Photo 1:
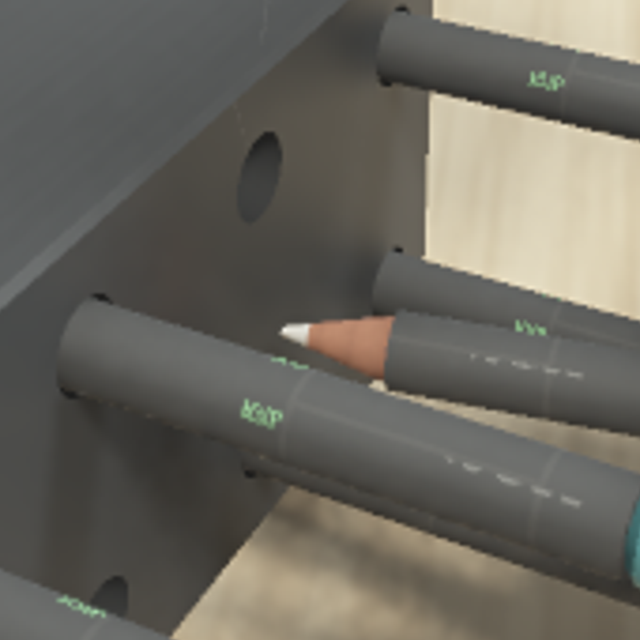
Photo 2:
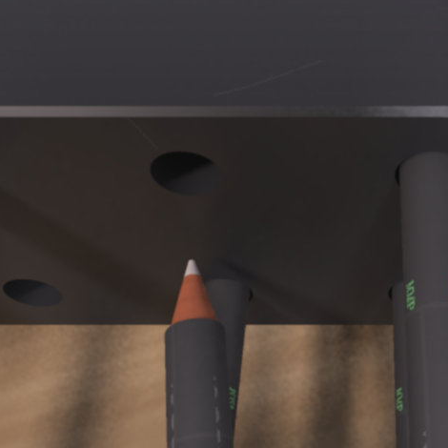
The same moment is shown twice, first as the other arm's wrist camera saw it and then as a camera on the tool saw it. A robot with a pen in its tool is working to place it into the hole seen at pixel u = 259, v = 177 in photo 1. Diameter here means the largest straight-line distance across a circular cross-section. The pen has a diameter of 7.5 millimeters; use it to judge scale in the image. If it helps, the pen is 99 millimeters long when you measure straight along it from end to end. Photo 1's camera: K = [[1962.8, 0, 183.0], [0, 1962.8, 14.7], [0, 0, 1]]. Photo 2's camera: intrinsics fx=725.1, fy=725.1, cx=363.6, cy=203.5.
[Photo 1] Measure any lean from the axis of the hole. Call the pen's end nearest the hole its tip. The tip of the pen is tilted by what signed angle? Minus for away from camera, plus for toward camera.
+7.9°
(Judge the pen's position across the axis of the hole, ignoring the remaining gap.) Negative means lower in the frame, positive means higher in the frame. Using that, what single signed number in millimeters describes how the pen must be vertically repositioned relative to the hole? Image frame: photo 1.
+13.1 mm
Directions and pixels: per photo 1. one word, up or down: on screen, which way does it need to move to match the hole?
up
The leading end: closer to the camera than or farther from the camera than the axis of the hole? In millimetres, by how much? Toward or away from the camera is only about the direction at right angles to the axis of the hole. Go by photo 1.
farther, 7.5 mm
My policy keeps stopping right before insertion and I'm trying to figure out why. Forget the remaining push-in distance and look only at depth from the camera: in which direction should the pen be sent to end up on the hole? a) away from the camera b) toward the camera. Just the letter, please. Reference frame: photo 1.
b
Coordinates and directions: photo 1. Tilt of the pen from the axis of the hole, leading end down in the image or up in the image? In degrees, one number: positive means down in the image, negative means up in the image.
6.7
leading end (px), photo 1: (282, 330)
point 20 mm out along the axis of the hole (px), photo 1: (460, 232)
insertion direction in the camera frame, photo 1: [-0.86, -0.20, 0.46]
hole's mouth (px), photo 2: (186, 174)
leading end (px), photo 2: (191, 261)
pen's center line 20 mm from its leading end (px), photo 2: (198, 400)
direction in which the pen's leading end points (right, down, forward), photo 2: [-0.18, -0.79, 0.59]
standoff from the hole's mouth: 3.3 mm
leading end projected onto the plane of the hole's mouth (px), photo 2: (194, 241)
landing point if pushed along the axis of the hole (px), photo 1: (252, 321)
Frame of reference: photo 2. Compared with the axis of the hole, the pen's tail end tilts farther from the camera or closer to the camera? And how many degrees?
closer, 3.6°
